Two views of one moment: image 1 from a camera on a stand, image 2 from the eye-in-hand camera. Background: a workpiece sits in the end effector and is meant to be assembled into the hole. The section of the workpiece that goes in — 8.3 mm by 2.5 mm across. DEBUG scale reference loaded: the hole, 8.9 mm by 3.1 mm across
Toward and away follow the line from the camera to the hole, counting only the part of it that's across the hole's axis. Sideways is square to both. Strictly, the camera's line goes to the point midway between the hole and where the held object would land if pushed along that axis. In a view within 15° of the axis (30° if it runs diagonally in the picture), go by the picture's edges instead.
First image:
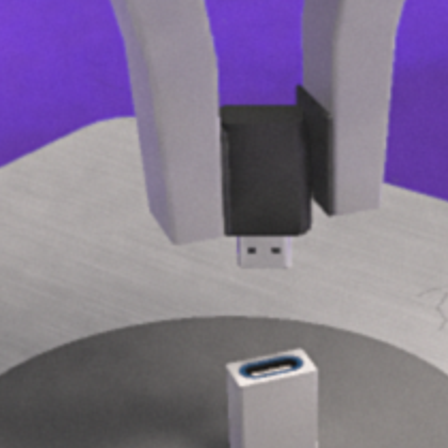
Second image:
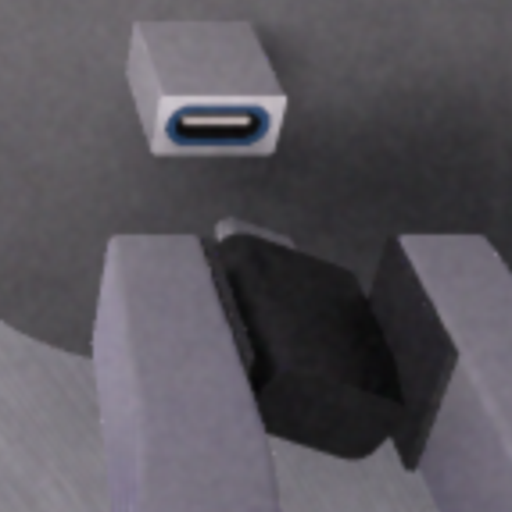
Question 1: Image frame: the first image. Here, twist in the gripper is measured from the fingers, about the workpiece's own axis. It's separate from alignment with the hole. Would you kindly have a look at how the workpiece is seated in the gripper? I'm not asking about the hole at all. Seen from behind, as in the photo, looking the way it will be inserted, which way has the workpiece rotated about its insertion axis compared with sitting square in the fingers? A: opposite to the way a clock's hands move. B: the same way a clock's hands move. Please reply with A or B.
B
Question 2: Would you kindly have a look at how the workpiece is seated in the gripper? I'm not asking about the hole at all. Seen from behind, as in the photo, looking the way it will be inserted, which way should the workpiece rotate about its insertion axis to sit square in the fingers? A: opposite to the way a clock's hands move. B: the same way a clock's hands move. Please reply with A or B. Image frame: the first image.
A
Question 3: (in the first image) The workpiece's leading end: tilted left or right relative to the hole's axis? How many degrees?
0.0 degrees
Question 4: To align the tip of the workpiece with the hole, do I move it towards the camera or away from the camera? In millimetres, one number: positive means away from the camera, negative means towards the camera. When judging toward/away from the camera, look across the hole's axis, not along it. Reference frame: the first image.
-1.5
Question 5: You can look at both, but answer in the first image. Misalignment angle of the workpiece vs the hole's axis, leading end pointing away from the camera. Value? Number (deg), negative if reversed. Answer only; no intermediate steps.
0.0
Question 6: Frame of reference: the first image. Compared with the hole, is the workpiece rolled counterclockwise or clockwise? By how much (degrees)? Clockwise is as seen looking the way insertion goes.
22.6 degrees clockwise
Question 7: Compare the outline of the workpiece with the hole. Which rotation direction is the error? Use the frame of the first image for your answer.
Clockwise
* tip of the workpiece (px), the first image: [264, 265]
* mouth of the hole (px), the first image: [271, 367]
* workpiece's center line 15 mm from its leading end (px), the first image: [262, 177]
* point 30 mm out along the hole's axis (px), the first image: [266, 195]
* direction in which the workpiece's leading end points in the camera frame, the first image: [0.01, 0.85, 0.52]
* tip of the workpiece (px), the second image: [253, 236]
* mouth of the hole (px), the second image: [217, 125]
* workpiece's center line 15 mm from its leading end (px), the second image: [293, 336]
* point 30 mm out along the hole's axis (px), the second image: [290, 305]
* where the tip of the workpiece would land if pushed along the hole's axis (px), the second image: [215, 138]
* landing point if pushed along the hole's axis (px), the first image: [267, 362]
